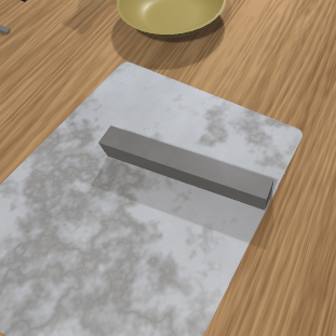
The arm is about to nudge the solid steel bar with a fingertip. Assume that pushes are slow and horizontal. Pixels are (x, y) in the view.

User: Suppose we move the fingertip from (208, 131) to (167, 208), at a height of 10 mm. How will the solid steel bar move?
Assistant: It slides, and turns clockwise by about 35° (seen from above).
